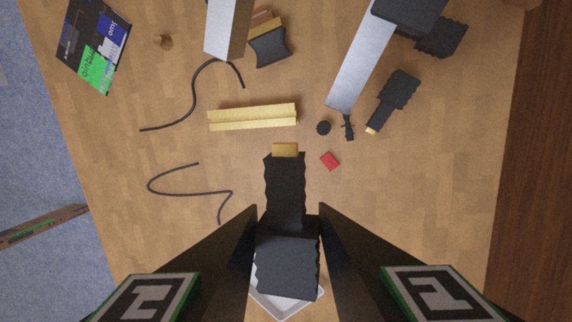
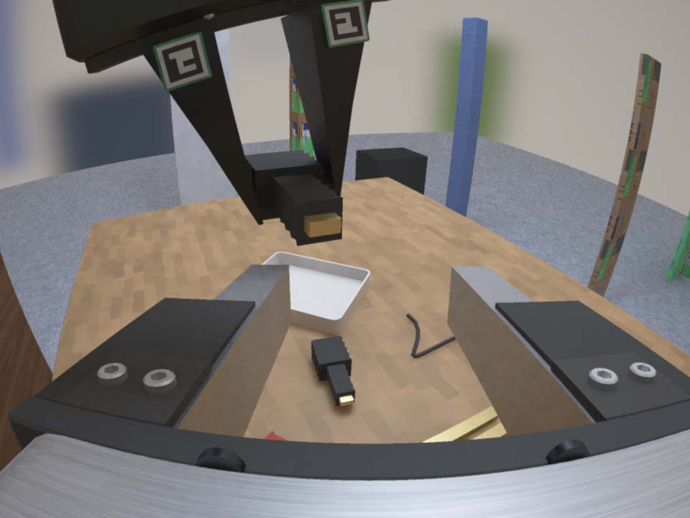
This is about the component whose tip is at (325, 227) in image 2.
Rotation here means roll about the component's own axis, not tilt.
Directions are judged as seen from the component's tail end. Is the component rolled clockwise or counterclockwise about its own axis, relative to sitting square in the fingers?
counterclockwise
